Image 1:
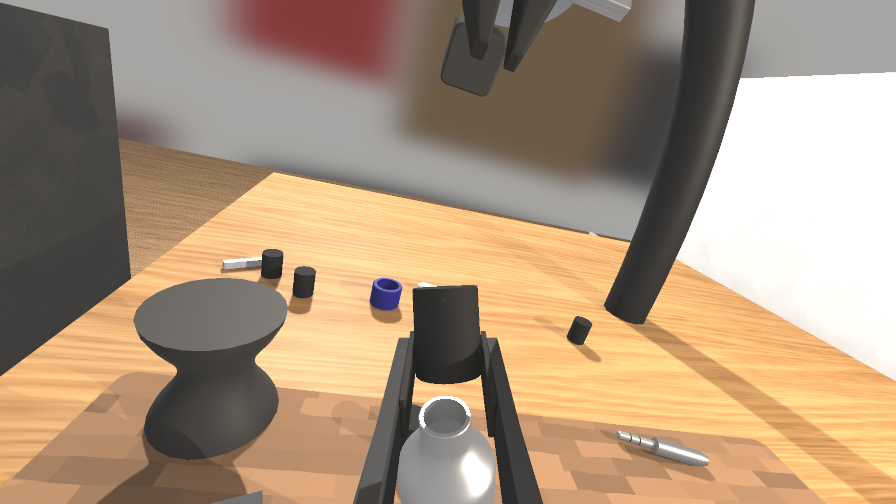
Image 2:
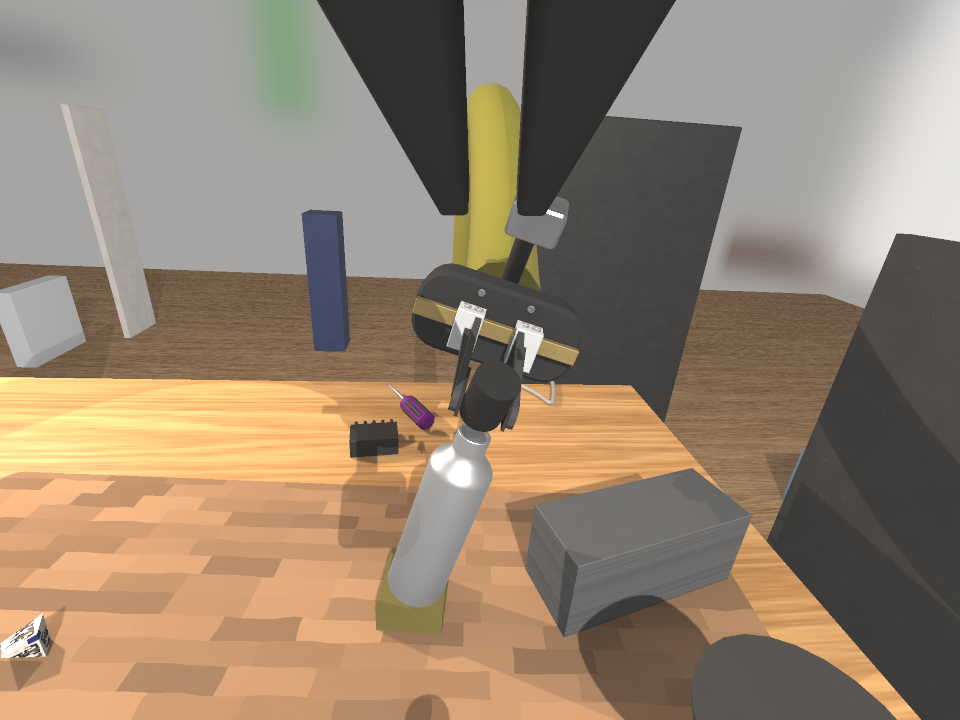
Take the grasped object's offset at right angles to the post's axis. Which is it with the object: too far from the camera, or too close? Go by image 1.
Too far from the camera, 3.1 mm.
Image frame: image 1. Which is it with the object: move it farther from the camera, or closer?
Move it closer to the camera, 3.1 mm.
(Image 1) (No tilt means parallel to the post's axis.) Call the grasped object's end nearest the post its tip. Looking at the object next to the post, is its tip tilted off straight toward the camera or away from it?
Its tip is tilted off toward the camera.
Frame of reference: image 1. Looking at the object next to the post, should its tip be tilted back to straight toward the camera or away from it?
Its tip should be tilted back away from the camera.
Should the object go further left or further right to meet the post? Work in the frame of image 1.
left
